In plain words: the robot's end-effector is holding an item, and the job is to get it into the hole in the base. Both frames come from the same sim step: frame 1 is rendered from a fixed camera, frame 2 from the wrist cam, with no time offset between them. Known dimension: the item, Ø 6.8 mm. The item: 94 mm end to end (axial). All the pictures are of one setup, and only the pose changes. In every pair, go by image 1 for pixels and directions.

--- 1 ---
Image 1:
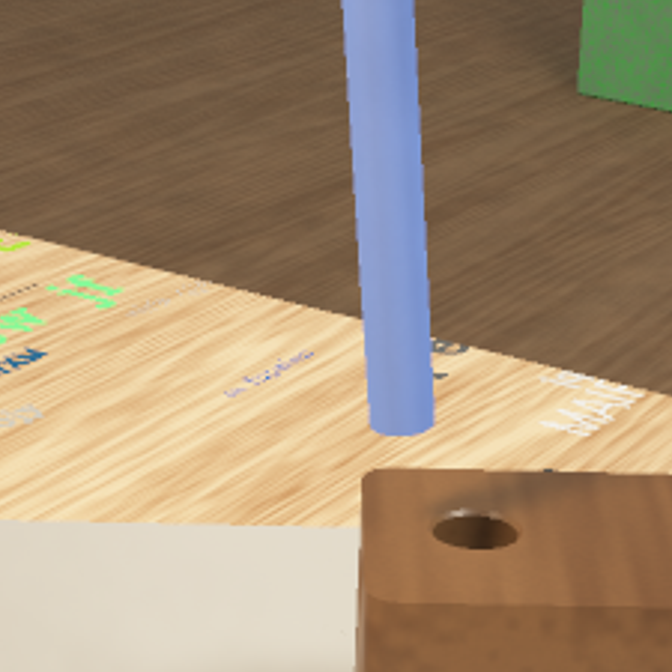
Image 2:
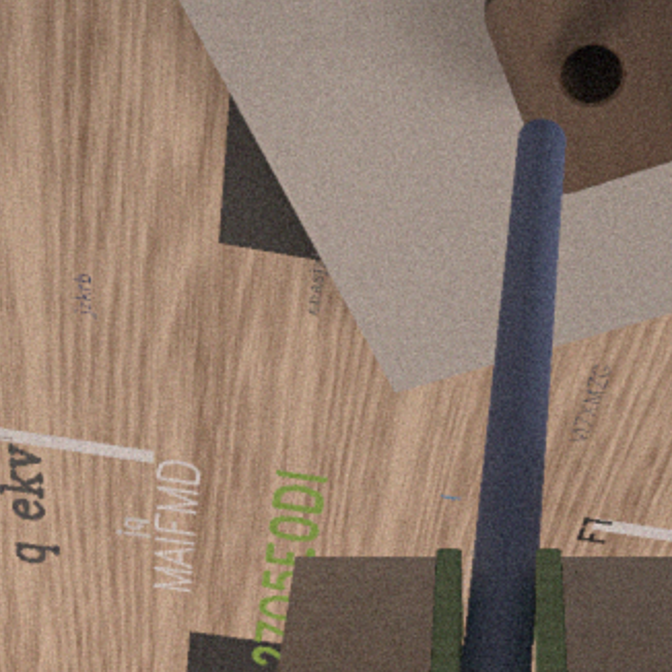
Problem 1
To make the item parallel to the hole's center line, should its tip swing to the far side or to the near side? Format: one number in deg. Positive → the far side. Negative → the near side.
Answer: -3

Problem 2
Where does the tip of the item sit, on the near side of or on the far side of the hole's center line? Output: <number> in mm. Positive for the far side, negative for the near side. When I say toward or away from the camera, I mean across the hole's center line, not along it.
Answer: -1.2
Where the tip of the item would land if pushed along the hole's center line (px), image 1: [397, 530]
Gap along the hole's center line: 12.3 mm

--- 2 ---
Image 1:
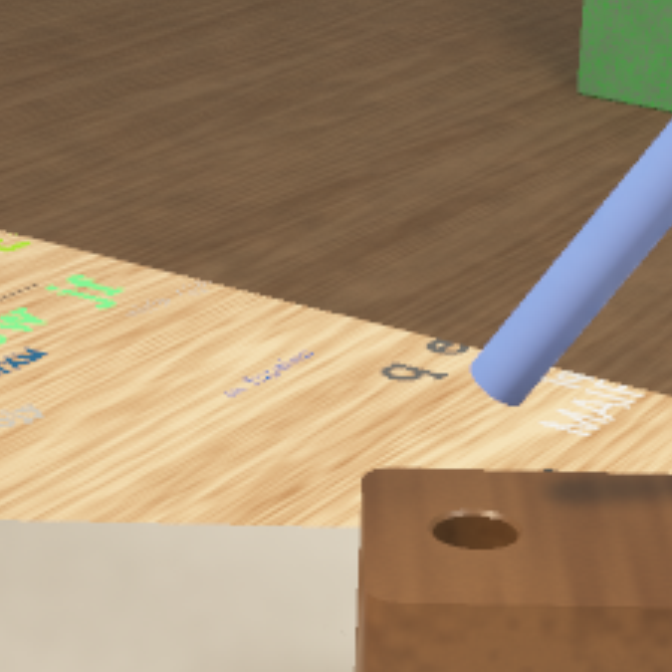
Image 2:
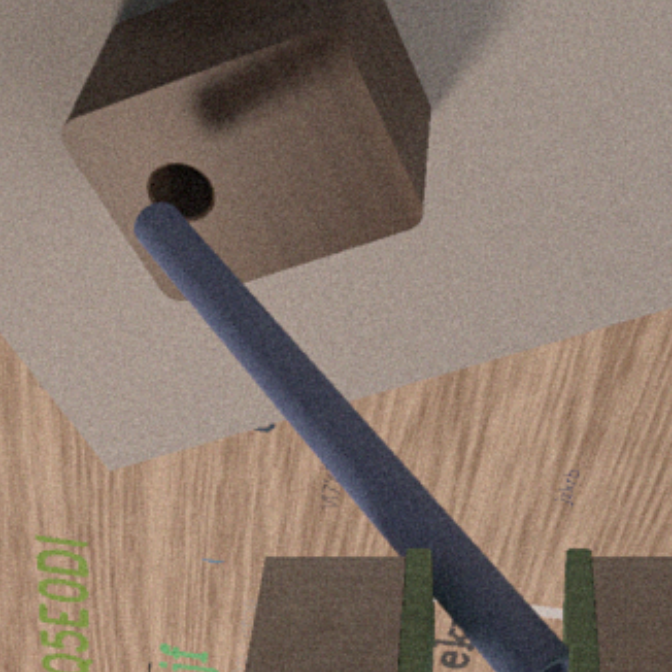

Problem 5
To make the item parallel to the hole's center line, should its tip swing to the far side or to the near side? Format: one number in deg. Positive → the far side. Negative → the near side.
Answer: -10

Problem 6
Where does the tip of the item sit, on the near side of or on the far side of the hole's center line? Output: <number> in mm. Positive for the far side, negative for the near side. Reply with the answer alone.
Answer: +4.0
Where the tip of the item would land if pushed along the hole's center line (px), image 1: [488, 514]
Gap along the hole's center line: 15.2 mm

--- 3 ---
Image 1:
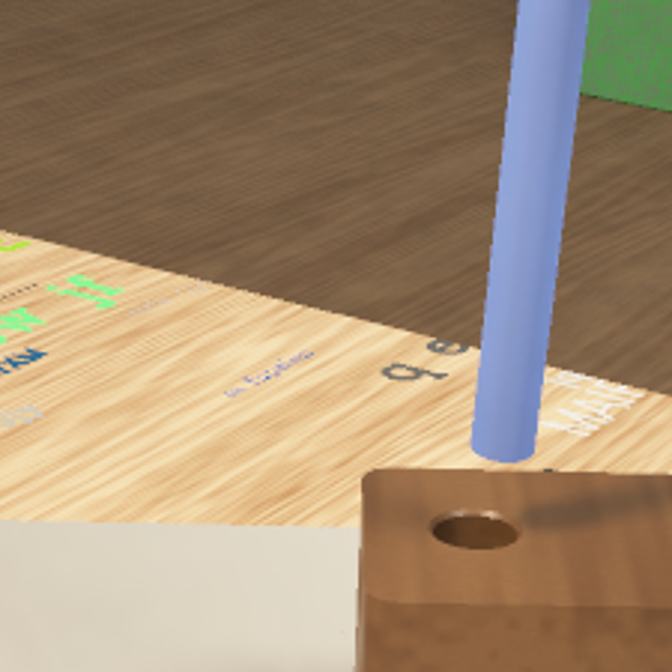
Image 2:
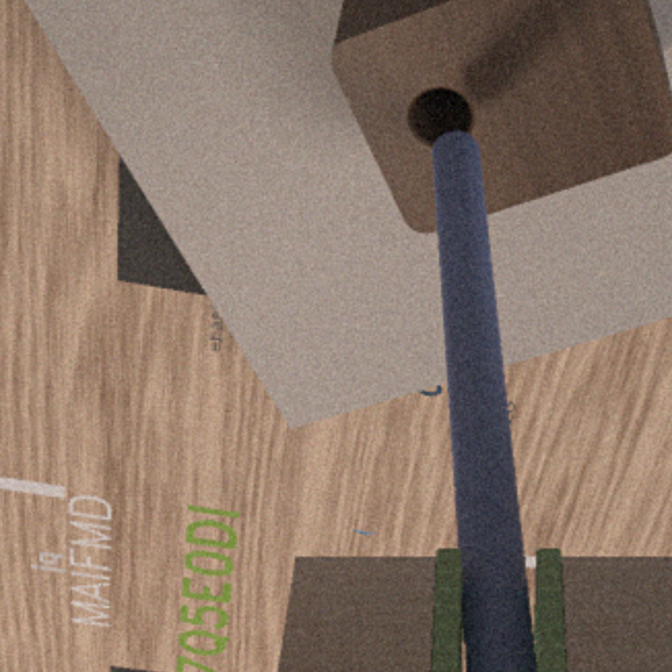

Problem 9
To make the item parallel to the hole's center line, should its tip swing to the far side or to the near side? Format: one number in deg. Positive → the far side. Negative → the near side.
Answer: -5

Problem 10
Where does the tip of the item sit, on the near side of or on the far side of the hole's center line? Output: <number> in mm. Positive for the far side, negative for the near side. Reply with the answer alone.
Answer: -0.8
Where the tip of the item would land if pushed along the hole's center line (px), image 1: [497, 533]
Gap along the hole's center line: 10.0 mm

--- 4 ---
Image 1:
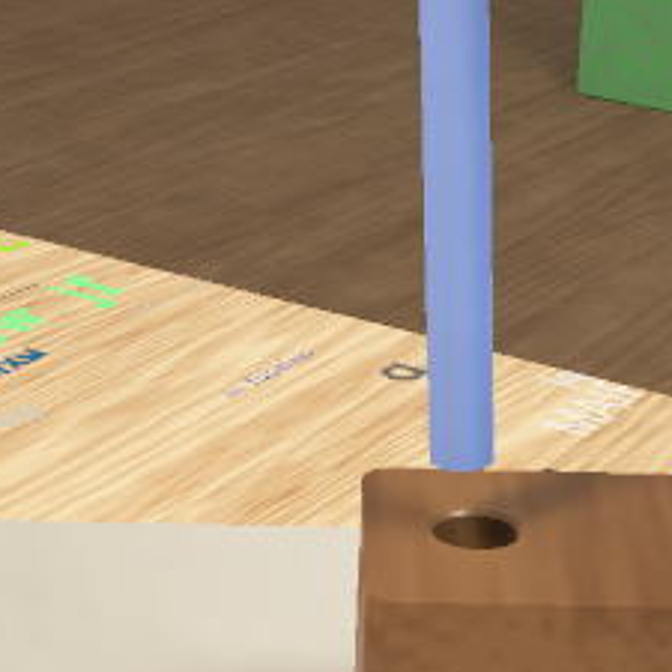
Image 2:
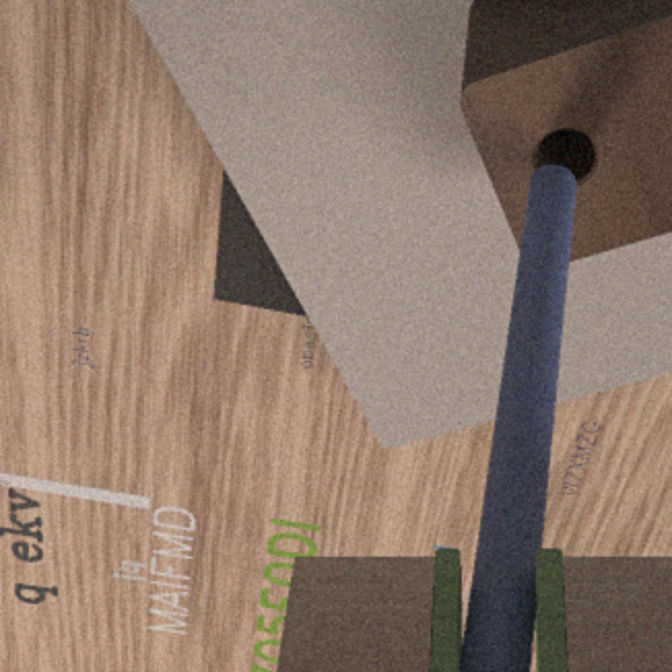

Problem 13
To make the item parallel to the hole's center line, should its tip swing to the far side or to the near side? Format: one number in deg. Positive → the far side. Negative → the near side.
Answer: +1

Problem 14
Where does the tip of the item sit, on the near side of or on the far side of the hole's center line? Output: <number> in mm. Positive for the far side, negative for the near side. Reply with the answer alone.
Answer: +0.4
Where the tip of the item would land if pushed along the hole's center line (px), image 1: [458, 526]
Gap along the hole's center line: 7.8 mm

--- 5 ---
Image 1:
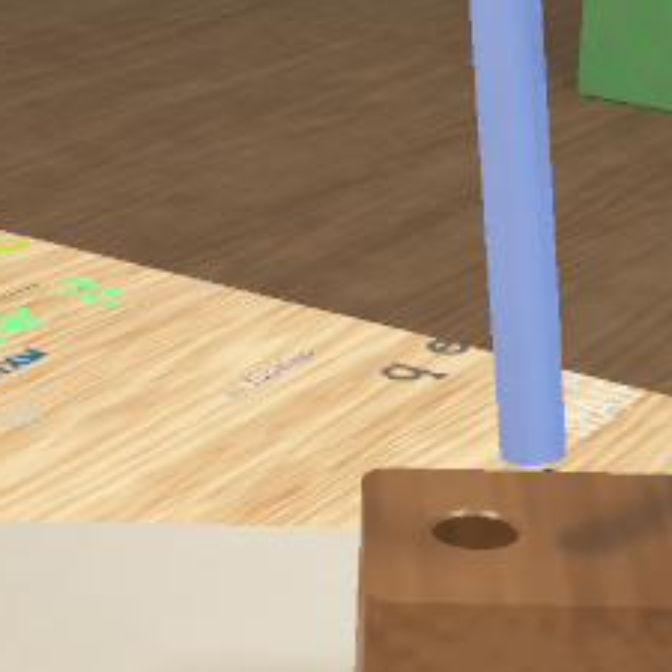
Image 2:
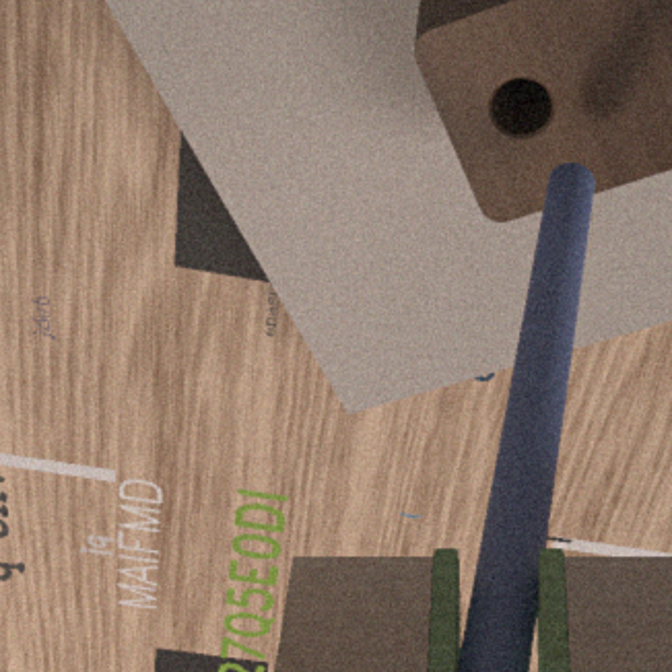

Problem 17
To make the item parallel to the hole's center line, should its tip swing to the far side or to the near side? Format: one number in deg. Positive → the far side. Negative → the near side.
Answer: +2

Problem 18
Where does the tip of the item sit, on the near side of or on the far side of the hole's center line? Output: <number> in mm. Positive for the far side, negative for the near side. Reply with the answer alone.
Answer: -7.1
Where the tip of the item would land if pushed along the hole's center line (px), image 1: [526, 561]
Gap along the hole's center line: 12.1 mm
